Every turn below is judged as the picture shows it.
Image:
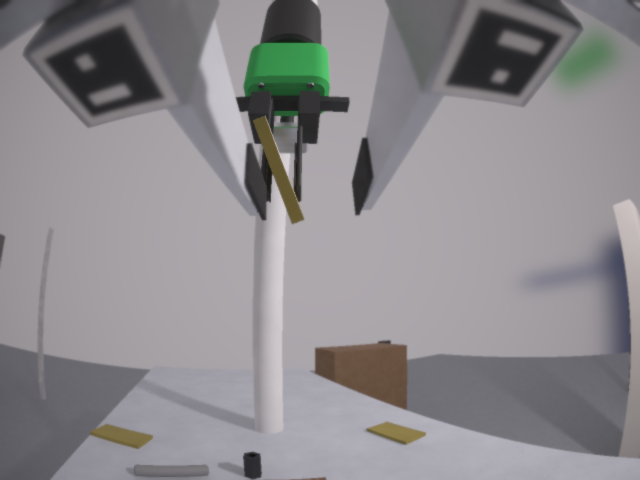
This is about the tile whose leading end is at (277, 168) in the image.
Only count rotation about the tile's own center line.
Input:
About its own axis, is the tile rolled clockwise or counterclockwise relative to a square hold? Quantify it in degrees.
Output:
counterclockwise, 21.4°

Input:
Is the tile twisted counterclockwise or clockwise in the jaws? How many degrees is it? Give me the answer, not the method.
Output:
counterclockwise, 21.4°
